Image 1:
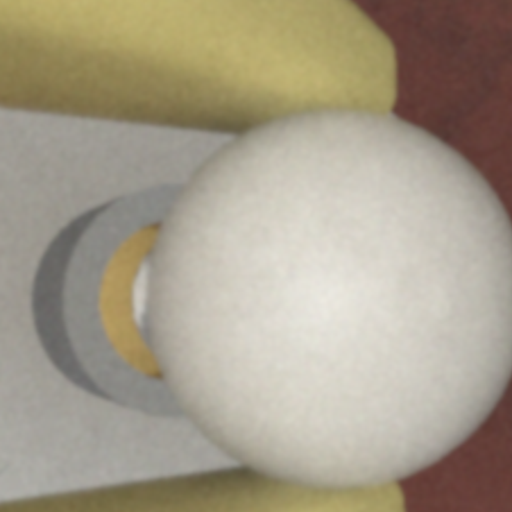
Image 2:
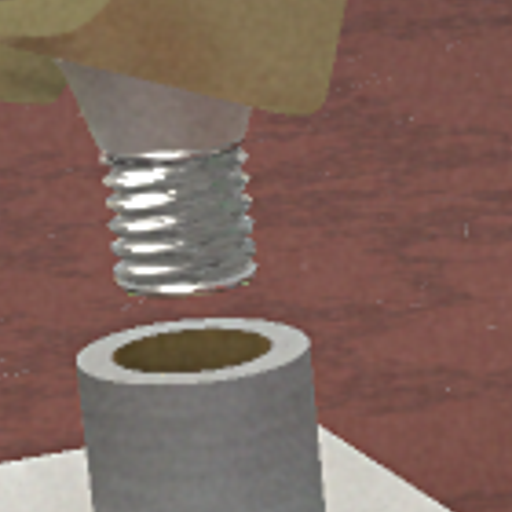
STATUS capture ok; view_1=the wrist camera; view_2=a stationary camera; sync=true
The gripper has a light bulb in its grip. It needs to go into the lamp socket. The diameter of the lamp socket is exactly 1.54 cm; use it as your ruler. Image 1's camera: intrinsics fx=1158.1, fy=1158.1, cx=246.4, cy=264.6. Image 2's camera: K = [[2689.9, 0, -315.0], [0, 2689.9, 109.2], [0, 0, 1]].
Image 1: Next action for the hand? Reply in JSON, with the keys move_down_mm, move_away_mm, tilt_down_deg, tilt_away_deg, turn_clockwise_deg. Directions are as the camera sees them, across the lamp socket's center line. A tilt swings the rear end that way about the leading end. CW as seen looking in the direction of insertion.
{"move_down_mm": 0.0, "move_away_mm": -0.3, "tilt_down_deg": 0, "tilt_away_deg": 0, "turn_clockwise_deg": 0}
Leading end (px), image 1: (204, 300)
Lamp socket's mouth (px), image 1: (180, 300)
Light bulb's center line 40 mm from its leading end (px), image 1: (408, 296)
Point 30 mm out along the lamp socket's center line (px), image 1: (294, 298)
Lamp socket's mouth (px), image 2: (191, 350)
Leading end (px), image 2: (186, 280)
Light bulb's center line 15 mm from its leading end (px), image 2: (170, 128)
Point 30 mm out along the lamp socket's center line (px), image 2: (159, 45)
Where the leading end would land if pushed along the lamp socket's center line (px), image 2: (193, 349)
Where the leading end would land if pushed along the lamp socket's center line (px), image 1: (183, 300)
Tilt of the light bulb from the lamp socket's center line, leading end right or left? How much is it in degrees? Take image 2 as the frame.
0°
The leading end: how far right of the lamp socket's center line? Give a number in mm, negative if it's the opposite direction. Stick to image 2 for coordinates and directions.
0.2
